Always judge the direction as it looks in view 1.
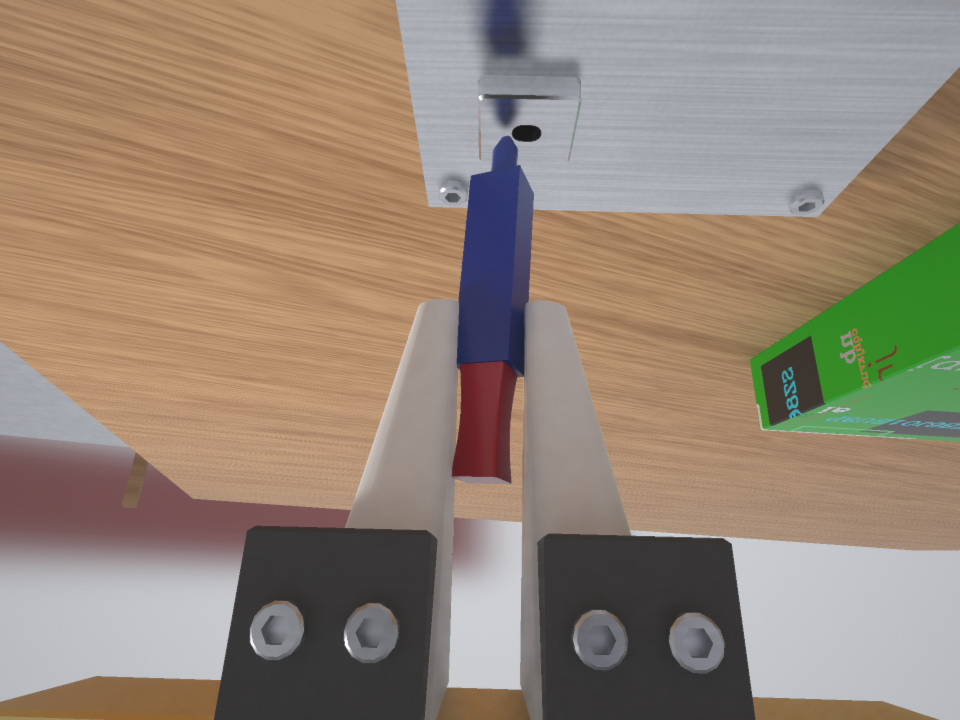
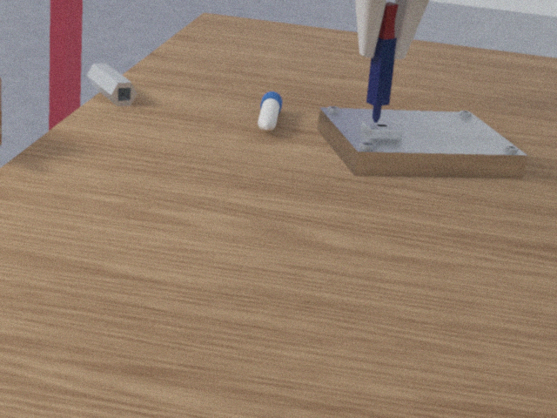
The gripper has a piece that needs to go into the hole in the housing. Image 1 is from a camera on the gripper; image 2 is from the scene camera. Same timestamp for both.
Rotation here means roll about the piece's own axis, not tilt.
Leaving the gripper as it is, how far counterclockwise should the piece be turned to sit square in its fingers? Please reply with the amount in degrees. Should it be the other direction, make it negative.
-22
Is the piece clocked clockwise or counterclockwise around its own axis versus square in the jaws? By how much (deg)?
Counterclockwise, 22 deg
